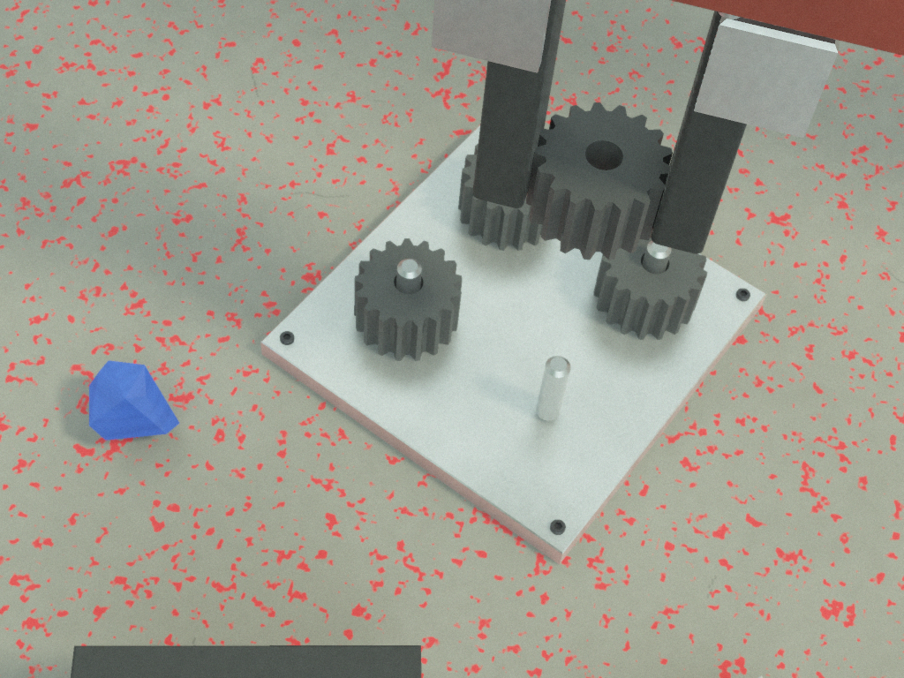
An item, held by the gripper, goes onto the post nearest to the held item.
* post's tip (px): [558, 364]
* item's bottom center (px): [592, 206]
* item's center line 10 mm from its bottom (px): [598, 179]
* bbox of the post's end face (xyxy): [550, 357, 566, 371]
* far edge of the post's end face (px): [560, 357]
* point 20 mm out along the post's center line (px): [567, 324]
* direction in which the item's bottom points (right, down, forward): [-0.06, 0.54, 0.84]
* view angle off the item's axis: 39°
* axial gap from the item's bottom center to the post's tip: 71 mm
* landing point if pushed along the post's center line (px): [556, 363]
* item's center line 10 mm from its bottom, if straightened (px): [598, 179]
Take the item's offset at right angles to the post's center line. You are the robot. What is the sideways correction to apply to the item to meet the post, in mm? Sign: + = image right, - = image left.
+1 mm
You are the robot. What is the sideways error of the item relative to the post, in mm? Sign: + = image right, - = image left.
-1 mm
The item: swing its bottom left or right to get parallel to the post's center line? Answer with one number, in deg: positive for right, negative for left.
0
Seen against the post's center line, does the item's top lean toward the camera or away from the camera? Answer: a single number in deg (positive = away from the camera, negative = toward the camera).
0
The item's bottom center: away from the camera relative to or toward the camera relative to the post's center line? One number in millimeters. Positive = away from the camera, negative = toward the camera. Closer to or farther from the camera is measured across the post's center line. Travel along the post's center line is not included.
0
